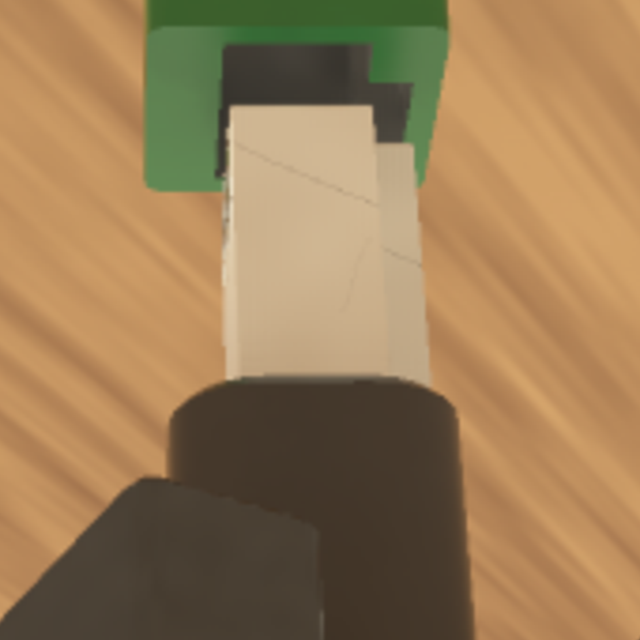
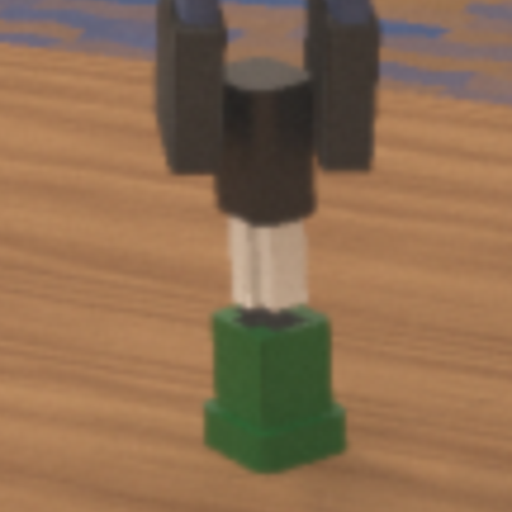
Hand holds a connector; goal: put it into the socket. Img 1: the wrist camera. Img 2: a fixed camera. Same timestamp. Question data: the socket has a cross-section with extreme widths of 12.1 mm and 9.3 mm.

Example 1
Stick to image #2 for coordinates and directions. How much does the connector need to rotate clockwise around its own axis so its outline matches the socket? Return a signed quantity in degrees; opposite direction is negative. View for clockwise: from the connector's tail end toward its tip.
0

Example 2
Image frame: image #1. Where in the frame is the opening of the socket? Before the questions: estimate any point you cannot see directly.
[291, 113]

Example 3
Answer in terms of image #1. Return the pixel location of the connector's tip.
[293, 167]

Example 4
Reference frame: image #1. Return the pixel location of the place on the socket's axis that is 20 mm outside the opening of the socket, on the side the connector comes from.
[307, 487]

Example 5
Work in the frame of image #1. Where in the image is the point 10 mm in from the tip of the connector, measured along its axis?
[302, 352]

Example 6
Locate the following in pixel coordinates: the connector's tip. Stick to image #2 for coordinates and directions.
[269, 297]

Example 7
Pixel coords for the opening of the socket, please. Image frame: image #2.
[270, 315]

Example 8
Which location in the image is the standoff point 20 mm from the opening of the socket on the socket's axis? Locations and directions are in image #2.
[265, 199]

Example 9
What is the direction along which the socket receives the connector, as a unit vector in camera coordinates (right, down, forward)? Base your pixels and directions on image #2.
[0.06, 0.96, 0.27]

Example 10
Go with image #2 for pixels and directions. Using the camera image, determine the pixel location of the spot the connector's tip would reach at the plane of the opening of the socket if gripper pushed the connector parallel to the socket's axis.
[270, 315]

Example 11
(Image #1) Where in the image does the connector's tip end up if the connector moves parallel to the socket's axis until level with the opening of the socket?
[291, 112]
